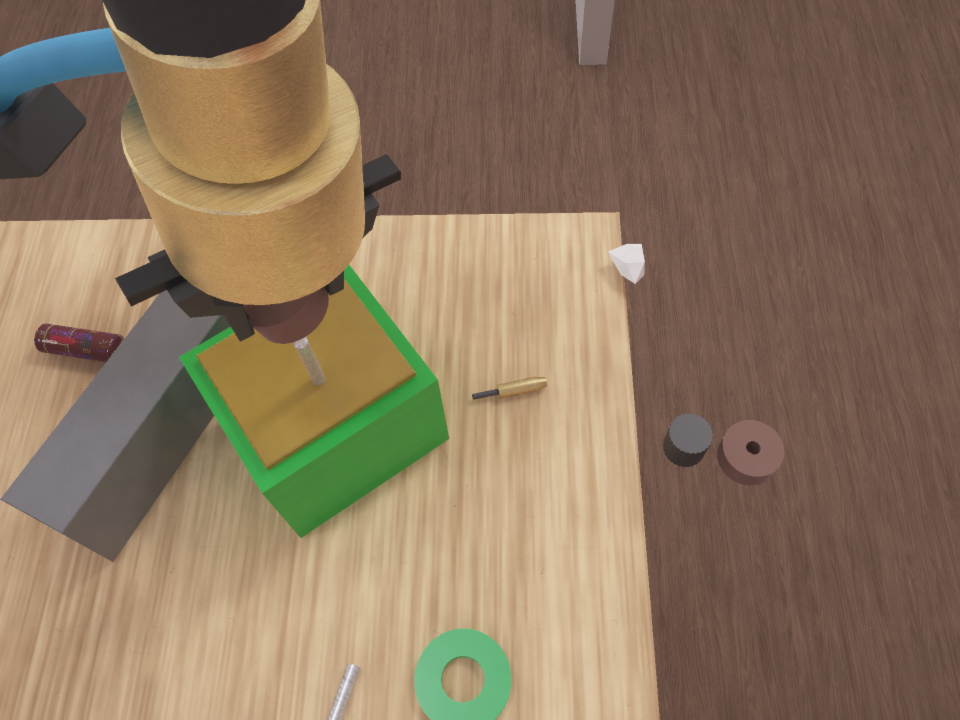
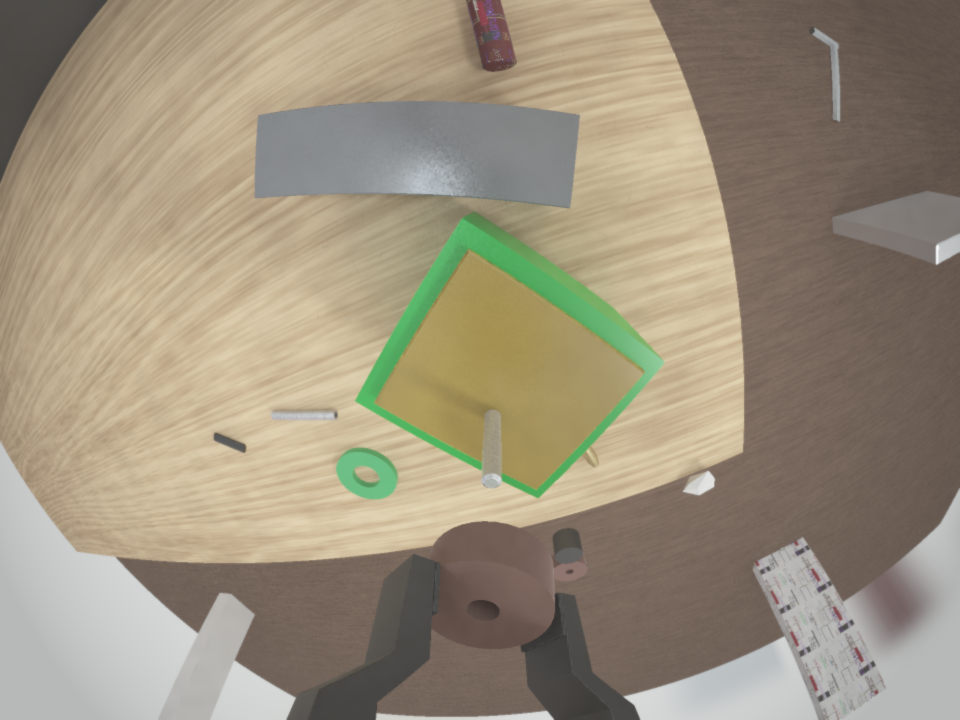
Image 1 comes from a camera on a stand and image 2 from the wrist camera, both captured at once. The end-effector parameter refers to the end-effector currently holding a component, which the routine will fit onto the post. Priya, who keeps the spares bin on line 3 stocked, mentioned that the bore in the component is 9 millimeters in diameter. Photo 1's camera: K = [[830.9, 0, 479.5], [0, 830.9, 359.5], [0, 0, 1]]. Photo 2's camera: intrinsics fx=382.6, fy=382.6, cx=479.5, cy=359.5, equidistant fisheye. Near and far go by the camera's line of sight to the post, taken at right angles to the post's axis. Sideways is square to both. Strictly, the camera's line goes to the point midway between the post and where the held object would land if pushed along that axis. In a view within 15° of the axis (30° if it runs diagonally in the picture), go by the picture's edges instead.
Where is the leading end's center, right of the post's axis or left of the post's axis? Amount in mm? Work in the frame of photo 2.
0.4 mm right

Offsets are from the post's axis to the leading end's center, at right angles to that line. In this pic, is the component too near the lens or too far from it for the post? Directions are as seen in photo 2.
Too far

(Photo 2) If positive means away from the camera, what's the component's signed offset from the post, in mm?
+4.7 mm

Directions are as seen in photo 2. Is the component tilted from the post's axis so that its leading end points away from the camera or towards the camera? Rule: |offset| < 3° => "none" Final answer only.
Away

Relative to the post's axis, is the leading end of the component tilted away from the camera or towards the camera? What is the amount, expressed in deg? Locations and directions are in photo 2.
12.4° away

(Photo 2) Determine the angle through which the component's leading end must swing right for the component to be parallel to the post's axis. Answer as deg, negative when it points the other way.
-5.6

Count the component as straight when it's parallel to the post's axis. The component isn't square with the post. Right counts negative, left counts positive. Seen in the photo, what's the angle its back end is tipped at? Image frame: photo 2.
5.6°
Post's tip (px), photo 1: (300,340)
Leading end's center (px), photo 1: (292,308)
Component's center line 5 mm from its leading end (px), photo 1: (287,303)
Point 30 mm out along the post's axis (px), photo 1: (285,311)
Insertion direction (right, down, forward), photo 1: [0.04, 0.46, 0.89]
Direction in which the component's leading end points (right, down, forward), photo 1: [0.27, 0.43, 0.86]
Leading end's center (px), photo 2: (490,569)
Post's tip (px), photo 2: (491,483)
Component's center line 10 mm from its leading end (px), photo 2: (486,592)
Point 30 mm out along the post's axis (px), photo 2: (489,548)
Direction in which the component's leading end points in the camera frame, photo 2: [0.13, -0.20, 0.97]
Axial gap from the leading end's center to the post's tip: 34.6 mm
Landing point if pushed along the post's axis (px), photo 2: (492,492)
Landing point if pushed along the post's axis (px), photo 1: (308,343)
